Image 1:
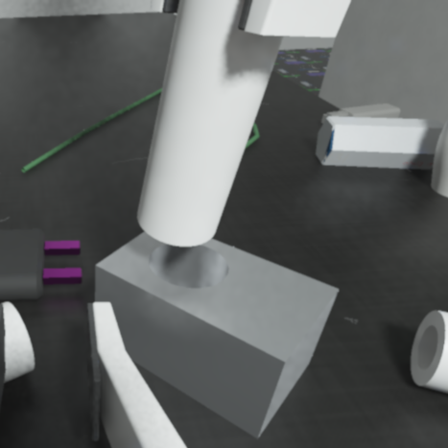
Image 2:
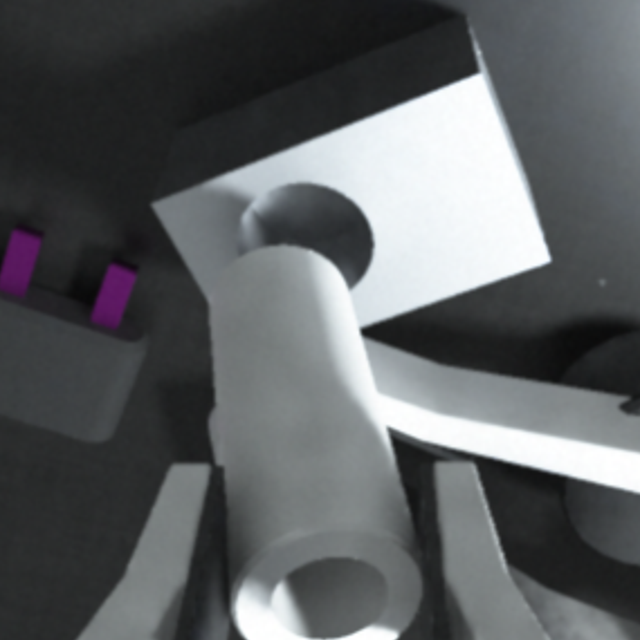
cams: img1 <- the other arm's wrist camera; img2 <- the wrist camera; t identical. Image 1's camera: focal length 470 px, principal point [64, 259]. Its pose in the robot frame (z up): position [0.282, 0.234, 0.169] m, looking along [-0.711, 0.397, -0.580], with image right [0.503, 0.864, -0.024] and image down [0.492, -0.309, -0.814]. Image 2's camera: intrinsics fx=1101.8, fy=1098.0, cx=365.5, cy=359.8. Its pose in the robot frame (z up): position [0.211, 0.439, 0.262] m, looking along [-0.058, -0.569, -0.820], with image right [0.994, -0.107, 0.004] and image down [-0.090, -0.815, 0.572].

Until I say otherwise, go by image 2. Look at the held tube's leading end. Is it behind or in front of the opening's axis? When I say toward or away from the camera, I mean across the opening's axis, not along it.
Behind
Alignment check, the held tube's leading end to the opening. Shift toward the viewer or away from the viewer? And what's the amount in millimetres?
5 mm toward
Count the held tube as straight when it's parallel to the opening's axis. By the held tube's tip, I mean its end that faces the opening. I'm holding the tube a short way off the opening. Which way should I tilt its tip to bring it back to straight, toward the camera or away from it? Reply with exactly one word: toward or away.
toward
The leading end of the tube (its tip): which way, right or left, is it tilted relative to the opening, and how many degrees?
Left, 8°
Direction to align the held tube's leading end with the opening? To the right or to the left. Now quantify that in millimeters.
4 mm right
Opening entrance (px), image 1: [188, 263]
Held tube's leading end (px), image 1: [176, 220]
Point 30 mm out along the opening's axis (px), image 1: [200, 185]
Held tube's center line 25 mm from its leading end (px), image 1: [194, 153]
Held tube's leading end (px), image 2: [279, 307]
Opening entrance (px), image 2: [305, 245]
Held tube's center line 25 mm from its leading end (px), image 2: [292, 383]
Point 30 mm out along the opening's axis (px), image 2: [298, 329]
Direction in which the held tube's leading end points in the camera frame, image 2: [-0.15, -0.55, 0.82]
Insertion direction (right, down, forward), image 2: [0.00, -0.57, 0.82]
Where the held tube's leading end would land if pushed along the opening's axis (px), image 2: [284, 263]
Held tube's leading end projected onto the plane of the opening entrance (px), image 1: [171, 260]
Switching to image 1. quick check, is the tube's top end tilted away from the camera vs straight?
no
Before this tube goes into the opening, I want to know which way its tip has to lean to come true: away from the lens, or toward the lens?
Toward the lens
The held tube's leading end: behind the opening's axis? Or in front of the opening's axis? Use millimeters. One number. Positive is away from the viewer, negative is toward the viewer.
1
